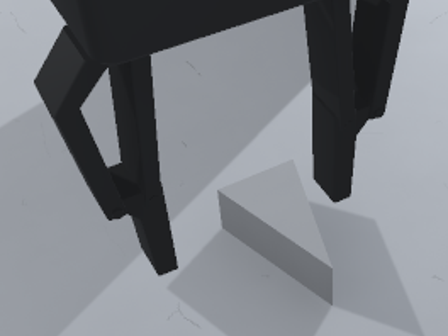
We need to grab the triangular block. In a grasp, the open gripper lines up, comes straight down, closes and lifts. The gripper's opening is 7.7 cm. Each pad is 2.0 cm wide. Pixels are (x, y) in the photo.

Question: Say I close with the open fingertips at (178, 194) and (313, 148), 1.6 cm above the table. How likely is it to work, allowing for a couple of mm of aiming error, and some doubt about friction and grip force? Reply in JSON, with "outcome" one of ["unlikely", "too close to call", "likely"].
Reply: {"outcome": "unlikely"}
